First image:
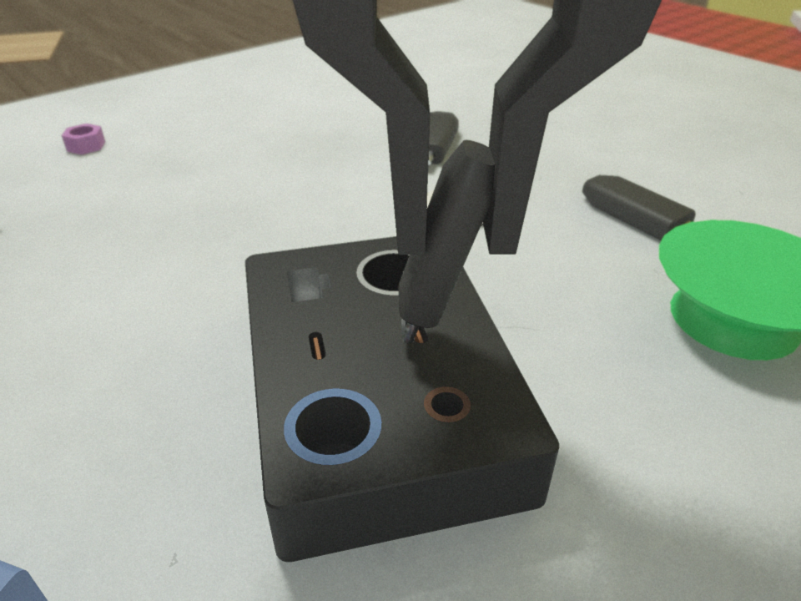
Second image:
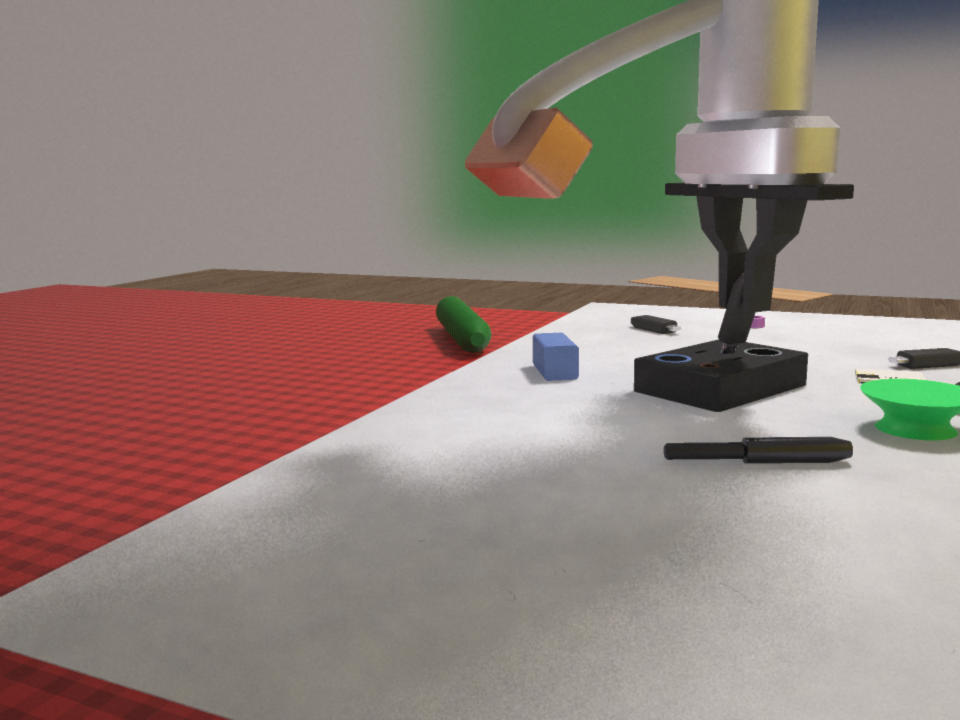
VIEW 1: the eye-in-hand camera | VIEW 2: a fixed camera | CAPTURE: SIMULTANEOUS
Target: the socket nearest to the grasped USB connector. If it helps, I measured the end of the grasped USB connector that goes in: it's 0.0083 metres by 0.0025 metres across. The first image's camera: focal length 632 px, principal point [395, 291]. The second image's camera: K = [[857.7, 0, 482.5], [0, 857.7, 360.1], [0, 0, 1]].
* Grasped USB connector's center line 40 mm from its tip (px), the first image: [476, 157]
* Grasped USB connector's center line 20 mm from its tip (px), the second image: [739, 315]
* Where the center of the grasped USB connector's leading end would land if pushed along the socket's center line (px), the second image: [727, 358]
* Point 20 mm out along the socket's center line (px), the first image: [420, 253]
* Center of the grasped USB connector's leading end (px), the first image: [407, 331]
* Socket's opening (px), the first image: [417, 329]

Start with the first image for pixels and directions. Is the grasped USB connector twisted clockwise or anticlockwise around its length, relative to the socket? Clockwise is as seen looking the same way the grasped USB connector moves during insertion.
Clockwise

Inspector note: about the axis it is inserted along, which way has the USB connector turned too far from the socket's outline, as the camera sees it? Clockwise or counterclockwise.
clockwise

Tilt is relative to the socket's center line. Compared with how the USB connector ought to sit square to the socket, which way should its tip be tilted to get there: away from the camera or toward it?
Away from the camera
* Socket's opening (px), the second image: [737, 358]

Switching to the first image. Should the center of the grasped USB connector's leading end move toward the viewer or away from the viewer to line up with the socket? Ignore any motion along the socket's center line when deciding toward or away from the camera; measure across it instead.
Away
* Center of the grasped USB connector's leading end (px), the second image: [727, 352]
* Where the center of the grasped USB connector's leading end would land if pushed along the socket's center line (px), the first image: [406, 342]
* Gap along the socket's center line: 3 mm
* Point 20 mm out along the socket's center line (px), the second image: [738, 318]

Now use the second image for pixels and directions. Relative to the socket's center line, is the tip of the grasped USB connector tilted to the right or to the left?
Left

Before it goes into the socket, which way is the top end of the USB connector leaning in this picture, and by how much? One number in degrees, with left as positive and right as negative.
-13°
